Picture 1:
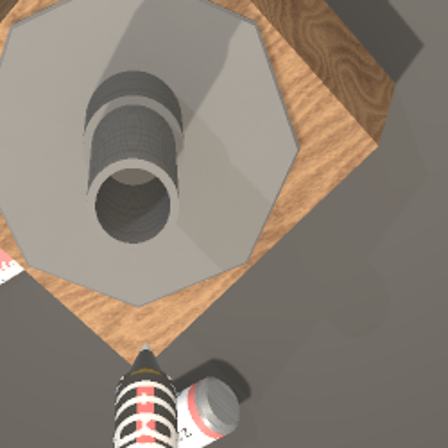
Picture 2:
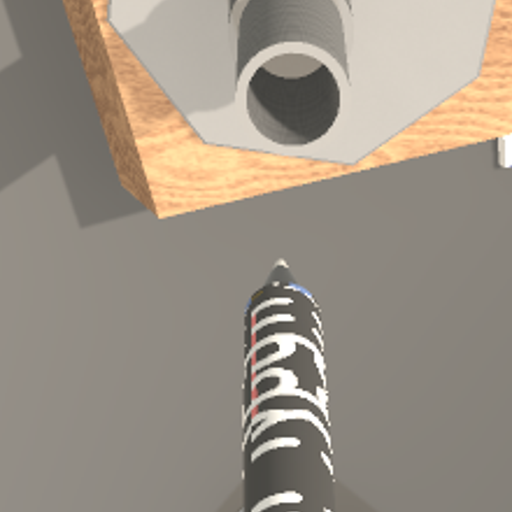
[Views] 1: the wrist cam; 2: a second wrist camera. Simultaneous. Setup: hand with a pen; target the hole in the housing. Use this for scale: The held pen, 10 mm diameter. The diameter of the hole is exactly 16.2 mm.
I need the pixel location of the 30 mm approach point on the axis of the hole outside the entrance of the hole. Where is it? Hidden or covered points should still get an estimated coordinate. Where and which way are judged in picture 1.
(132, 261)

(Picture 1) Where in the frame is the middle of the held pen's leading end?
(146, 345)

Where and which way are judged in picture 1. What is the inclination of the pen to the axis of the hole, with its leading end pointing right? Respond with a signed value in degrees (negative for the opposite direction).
0

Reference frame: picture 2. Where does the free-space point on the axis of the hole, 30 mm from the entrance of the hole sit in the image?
(295, 164)

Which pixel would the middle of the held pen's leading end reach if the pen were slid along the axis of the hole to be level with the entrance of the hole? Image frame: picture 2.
(278, 96)

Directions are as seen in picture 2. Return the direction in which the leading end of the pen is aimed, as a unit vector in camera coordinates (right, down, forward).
[-0.03, -0.58, 0.82]

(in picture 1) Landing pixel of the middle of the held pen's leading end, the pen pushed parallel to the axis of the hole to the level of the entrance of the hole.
(144, 202)

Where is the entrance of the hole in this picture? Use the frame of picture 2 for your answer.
(293, 100)

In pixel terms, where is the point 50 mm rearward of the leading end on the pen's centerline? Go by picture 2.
(286, 440)

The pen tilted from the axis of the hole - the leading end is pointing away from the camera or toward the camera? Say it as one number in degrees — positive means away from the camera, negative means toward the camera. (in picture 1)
-1

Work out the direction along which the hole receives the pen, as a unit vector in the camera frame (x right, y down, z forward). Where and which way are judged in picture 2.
[-0.02, -0.58, 0.81]

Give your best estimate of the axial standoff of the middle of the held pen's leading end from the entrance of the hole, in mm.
68.7 mm

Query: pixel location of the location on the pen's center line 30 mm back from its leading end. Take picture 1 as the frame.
(146, 433)

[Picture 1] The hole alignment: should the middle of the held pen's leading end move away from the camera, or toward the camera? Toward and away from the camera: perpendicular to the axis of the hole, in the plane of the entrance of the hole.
away

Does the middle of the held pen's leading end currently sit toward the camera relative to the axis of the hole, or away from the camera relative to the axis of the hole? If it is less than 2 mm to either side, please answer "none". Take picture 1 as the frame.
none

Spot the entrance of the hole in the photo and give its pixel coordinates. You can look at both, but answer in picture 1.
(132, 206)

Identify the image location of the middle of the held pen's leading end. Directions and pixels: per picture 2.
(280, 262)

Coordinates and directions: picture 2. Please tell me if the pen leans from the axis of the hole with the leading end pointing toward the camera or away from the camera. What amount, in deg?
0°

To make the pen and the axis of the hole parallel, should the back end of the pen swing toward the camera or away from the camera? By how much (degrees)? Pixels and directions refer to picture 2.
0°
